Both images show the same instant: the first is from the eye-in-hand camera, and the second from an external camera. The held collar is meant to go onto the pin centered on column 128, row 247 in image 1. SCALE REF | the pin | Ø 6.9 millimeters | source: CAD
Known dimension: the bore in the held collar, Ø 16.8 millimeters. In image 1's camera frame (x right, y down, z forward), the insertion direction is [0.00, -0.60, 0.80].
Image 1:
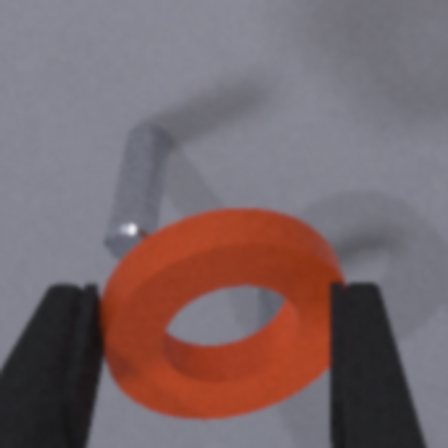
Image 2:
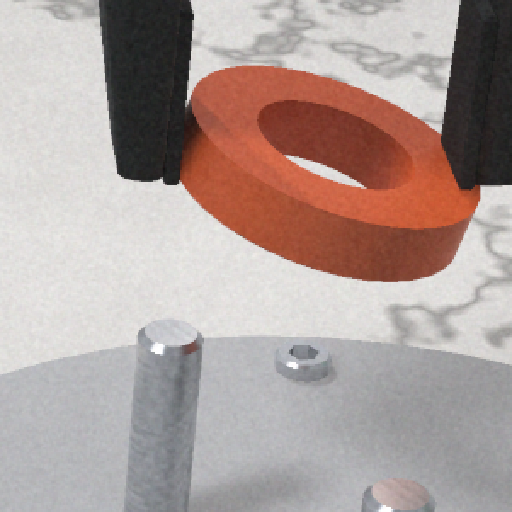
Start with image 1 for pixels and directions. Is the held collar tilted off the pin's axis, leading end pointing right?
no
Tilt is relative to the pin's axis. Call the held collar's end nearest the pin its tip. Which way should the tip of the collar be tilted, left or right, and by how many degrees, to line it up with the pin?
Right, 14 degrees
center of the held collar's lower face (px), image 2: (314, 198)
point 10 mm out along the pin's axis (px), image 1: (118, 300)
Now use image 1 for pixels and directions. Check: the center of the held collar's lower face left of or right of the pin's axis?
right
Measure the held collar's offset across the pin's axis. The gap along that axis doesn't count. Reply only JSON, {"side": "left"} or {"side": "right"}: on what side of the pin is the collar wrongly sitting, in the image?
{"side": "right"}
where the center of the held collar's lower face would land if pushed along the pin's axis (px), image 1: (229, 226)
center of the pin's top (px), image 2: (171, 332)
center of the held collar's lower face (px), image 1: (222, 298)
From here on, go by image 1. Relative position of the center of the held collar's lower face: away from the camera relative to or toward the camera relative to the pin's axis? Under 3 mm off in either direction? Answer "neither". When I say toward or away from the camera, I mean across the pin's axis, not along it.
toward
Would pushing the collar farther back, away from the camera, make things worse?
No
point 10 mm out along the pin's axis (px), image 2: (178, 246)
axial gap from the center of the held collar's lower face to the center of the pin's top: 13.7 mm
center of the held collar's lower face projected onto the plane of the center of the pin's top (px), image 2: (300, 315)
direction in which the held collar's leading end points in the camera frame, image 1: [-0.25, -0.60, 0.76]
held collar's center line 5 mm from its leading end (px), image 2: (331, 156)
